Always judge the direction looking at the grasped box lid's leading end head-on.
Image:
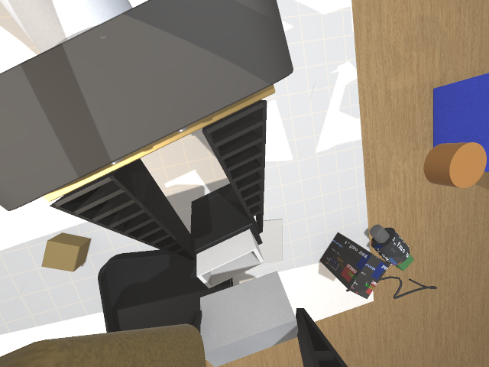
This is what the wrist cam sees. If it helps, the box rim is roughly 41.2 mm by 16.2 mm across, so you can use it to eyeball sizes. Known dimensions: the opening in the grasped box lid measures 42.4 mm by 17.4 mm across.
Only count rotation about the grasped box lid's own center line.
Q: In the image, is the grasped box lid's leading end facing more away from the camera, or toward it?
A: away
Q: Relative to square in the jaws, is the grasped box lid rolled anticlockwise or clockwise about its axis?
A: clockwise
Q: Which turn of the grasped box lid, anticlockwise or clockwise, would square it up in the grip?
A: anticlockwise
